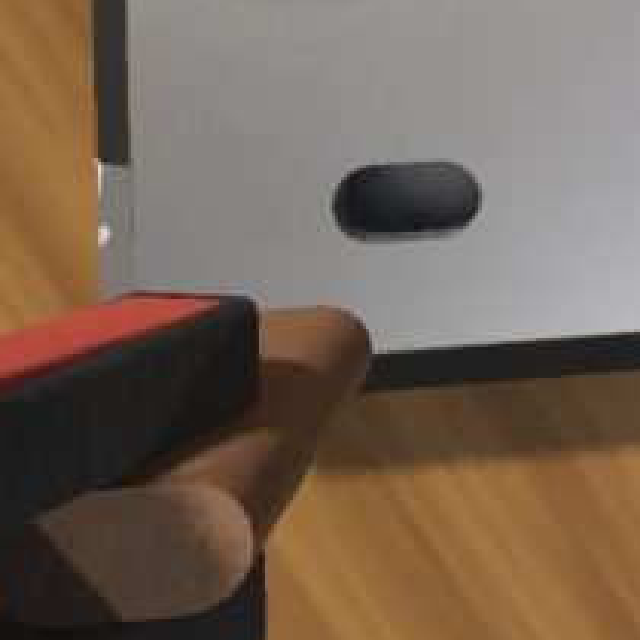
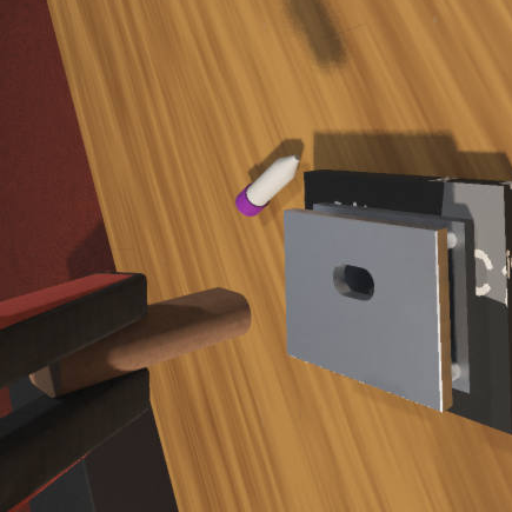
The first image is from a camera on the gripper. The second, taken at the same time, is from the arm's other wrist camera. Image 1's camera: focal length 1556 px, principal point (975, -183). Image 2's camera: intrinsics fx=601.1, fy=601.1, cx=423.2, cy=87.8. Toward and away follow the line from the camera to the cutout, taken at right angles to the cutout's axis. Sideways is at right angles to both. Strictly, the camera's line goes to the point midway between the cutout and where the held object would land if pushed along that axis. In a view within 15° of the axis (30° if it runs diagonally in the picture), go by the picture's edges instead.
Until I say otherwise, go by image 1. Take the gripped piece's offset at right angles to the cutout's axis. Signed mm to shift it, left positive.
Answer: -3 mm

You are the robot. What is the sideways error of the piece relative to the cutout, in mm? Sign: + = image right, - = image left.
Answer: -3 mm

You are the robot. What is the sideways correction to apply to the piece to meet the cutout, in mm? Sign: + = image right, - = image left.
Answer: +3 mm

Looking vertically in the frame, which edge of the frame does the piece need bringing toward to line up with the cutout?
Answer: The top edge

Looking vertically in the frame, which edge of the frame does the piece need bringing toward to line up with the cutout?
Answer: The top edge

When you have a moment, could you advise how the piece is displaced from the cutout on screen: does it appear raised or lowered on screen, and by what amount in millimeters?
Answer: Lowered, 5 mm
